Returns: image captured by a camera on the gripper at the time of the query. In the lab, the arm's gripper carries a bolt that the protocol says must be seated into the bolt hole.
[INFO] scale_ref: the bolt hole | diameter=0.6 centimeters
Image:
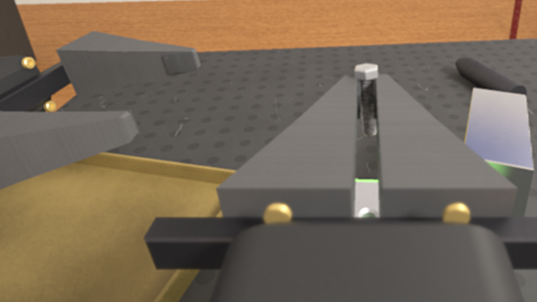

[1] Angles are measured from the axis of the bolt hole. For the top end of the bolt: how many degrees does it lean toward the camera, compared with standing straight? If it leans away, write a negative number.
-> -6.2°
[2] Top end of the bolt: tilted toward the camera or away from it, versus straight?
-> Away
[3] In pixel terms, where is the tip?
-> [369, 133]
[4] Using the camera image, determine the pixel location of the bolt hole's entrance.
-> [368, 215]
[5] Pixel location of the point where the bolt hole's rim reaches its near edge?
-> [368, 221]
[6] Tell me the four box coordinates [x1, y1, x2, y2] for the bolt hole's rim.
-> [361, 210, 375, 221]
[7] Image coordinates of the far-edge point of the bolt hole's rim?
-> [368, 209]
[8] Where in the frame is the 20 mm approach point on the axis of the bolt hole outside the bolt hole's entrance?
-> [368, 175]
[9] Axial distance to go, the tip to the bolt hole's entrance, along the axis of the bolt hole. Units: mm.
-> 40 mm
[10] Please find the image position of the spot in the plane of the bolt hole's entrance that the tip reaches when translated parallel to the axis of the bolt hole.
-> [369, 216]
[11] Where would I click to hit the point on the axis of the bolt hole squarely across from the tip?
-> [368, 131]
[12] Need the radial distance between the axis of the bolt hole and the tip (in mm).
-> 1
